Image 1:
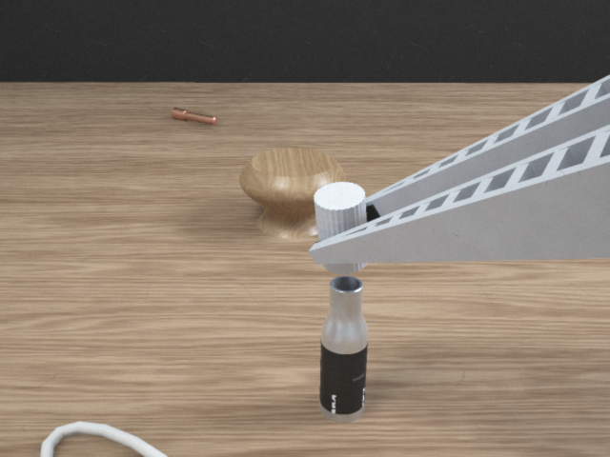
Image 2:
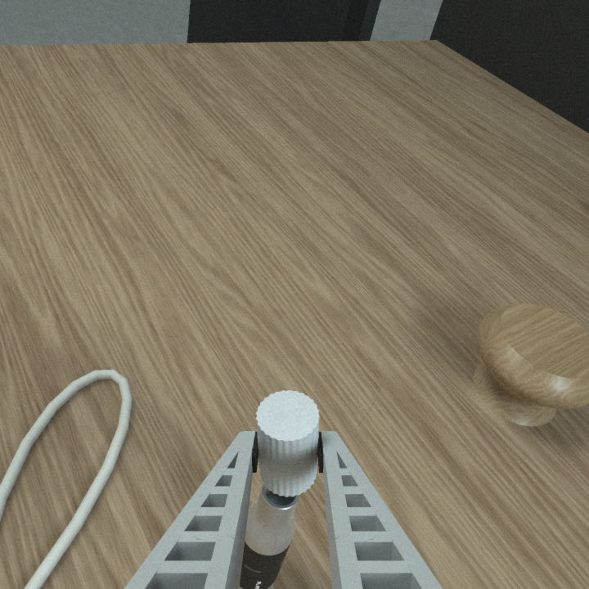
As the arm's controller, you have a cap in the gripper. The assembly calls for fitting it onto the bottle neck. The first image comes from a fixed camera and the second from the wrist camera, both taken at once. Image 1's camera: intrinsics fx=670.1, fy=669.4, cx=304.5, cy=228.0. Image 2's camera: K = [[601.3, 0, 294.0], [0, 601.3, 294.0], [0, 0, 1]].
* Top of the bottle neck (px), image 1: [346, 283]
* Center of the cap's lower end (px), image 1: [344, 259]
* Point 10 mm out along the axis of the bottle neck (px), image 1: [347, 258]
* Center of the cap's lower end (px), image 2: [288, 470]
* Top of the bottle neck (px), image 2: [280, 491]
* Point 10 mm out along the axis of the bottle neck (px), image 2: [287, 472]
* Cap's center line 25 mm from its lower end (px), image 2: [287, 417]
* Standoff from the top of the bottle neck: 9.2 mm
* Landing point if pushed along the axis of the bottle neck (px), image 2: [282, 487]
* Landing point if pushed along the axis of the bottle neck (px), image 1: [344, 282]

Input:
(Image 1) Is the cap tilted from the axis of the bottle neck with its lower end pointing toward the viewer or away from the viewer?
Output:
Away

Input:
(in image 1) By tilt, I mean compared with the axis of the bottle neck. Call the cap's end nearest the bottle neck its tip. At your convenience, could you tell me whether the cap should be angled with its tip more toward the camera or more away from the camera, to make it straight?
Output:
Toward

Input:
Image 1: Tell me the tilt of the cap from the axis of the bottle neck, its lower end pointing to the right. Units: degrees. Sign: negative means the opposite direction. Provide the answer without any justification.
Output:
5.5

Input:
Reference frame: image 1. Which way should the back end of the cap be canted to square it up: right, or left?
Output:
It should be canted right.

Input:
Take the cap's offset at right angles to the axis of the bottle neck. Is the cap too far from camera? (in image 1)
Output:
Yes
